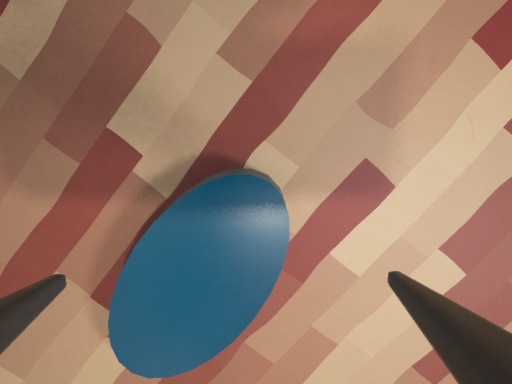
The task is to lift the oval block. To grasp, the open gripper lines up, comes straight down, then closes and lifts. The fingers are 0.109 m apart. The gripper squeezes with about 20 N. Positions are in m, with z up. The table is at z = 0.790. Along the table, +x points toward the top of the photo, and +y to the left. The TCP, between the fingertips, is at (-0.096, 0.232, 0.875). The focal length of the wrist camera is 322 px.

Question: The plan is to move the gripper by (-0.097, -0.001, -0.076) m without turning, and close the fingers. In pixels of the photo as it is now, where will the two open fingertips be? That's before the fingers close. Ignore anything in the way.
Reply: (157, 358) and (328, 357)

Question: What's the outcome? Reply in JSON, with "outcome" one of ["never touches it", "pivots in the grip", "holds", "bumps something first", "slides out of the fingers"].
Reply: {"outcome": "bumps something first"}
